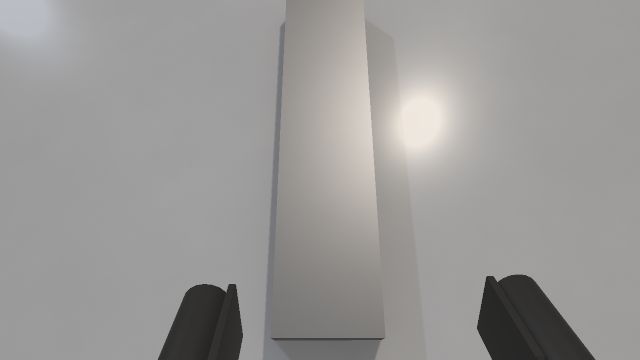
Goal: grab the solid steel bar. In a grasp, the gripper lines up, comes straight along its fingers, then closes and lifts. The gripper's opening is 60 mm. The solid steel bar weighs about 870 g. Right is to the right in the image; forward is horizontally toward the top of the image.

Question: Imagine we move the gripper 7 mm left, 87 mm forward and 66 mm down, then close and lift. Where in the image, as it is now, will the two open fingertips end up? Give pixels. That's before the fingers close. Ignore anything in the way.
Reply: [266, 142] and [389, 138]

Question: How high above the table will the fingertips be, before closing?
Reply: 12 mm

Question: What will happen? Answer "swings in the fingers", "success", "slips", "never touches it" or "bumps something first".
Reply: success
